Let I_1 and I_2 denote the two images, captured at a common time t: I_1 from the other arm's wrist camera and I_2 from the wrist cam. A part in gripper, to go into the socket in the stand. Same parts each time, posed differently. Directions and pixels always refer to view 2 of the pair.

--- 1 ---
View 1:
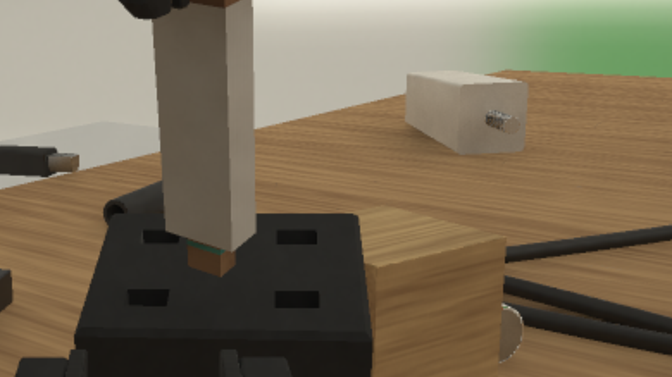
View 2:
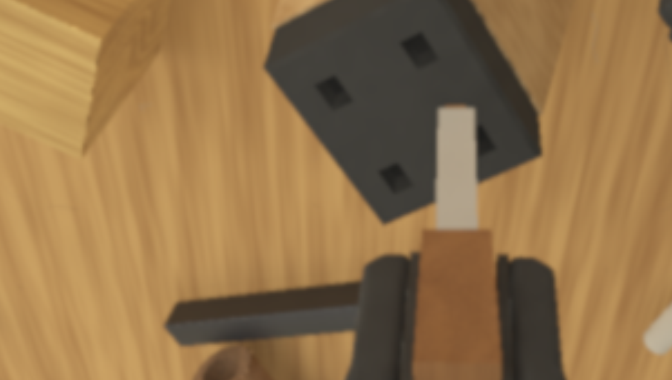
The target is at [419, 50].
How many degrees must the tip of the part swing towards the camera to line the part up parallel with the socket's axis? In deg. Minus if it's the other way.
1
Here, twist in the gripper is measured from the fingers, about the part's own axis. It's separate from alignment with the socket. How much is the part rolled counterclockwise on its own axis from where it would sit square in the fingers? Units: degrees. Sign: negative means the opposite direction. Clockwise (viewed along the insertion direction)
0
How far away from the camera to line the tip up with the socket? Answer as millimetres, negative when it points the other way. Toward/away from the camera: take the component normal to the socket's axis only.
-8.2
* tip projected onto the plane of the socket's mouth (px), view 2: [456, 100]

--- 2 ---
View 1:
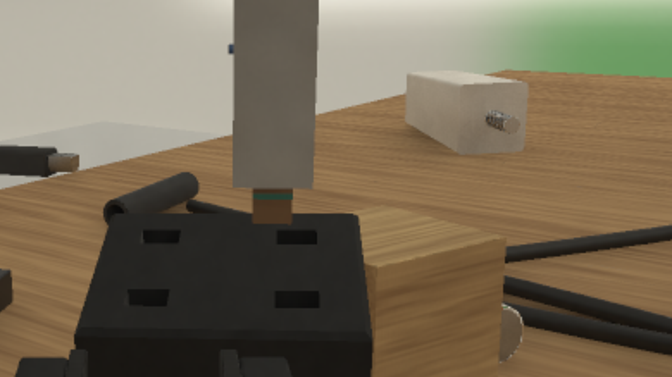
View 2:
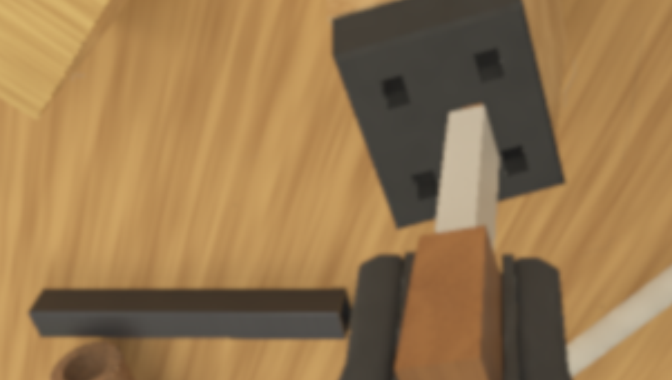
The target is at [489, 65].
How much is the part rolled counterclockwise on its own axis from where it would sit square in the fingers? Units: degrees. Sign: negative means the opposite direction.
16
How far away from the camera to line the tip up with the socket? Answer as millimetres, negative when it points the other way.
-3.1
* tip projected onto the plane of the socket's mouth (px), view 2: [468, 89]

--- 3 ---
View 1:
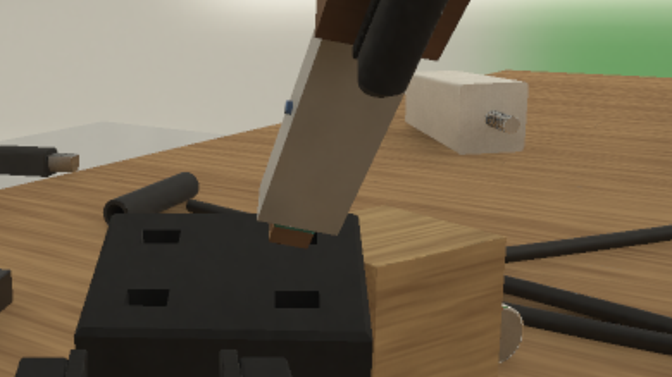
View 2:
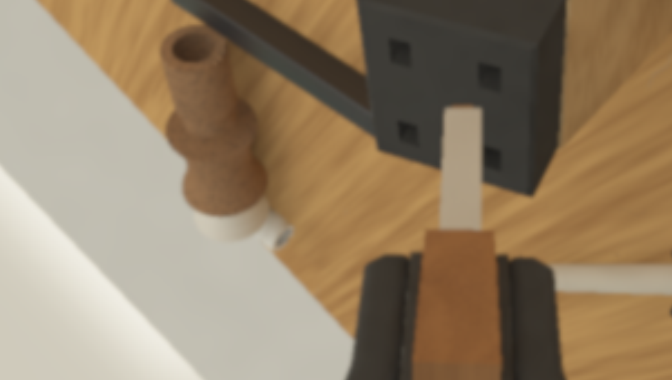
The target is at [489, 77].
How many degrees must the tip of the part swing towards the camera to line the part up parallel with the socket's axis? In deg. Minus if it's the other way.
22
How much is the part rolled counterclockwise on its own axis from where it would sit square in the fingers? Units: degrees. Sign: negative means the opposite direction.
0
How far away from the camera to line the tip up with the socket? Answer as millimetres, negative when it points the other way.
-1.4
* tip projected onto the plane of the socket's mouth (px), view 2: [484, 81]

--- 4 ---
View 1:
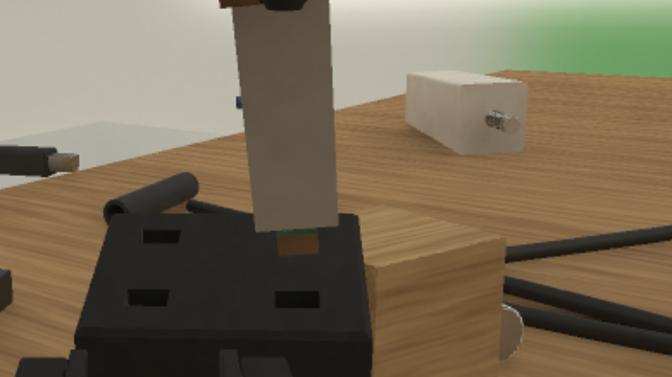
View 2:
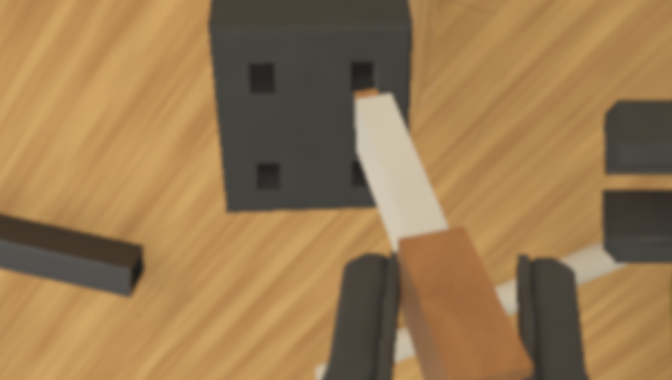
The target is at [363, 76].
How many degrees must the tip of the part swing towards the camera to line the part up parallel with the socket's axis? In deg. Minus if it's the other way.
-5
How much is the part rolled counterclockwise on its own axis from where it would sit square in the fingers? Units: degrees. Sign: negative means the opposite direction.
-1
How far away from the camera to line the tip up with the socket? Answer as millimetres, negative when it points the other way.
0.1
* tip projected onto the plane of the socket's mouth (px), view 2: [363, 76]
